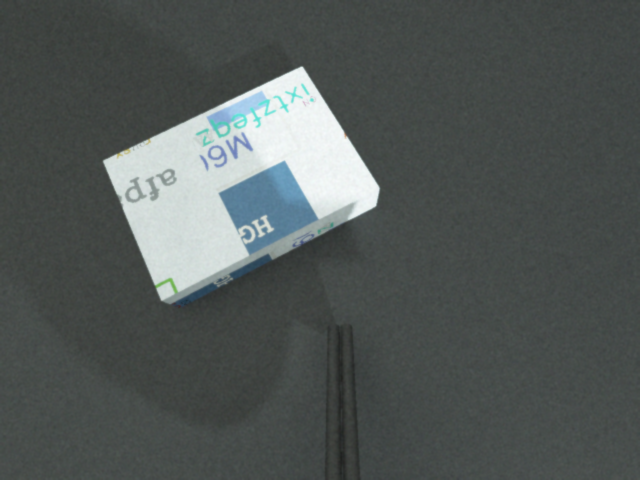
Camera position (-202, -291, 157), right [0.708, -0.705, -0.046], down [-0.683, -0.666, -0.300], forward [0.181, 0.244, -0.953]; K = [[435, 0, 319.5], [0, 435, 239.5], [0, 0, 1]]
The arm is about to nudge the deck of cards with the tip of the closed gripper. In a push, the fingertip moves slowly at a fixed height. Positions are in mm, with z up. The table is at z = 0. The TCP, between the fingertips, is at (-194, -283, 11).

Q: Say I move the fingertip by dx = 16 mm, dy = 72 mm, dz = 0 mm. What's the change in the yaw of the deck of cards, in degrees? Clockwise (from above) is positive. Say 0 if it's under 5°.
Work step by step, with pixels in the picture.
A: The push goes from (340, 340) to (231, 170).
In the picture, it goes mostly up.
The center of mass is at (242, 183).
The push's line passes through the center of mass.
Pushing up, through the center of mass, slides it with almost no turn.
Answer: 0
